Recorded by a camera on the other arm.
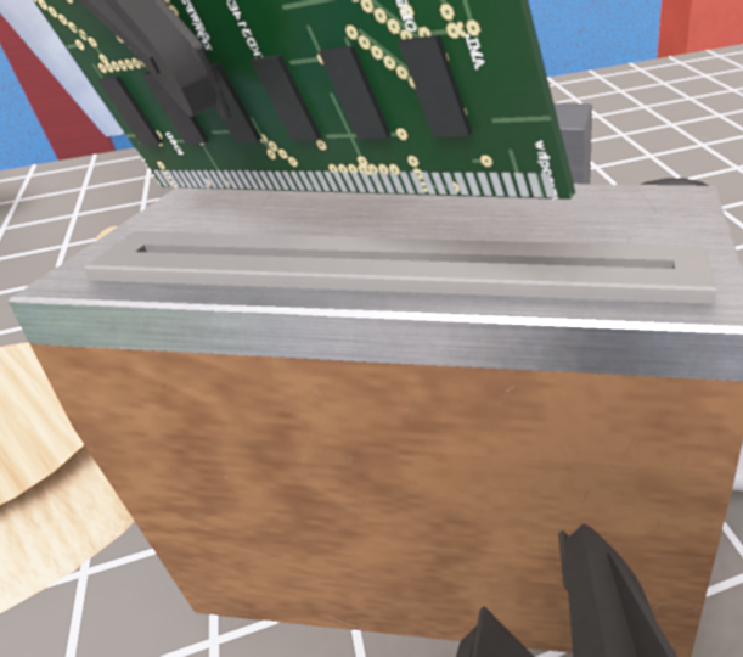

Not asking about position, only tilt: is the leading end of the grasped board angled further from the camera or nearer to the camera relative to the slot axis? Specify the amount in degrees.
3° further

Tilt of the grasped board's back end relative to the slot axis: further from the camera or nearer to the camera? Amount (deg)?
3° nearer

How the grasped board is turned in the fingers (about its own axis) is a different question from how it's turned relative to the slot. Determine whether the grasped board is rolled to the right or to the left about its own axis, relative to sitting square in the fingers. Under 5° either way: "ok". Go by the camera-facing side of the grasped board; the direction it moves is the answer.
right

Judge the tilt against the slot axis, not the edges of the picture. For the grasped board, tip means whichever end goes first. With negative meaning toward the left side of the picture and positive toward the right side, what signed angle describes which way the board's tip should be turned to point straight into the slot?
-15°

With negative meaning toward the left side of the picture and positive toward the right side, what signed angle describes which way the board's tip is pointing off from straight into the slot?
+15°

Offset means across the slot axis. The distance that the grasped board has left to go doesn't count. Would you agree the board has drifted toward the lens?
No

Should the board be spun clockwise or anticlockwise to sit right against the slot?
anticlockwise

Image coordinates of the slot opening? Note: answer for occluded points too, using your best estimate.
(392, 255)

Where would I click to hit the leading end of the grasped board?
(325, 190)

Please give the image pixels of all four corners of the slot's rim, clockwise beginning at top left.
(139, 252), (149, 244), (667, 260), (668, 268)

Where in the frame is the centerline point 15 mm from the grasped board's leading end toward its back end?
(281, 105)

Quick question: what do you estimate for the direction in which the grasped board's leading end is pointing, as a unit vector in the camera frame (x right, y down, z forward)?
[0.27, 0.74, 0.62]

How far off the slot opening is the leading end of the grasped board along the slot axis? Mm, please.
11 mm

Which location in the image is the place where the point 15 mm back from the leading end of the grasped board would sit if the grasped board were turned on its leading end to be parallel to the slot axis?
(306, 97)

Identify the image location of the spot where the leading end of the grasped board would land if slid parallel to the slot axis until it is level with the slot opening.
(336, 249)

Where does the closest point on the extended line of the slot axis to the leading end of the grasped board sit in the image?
(383, 195)
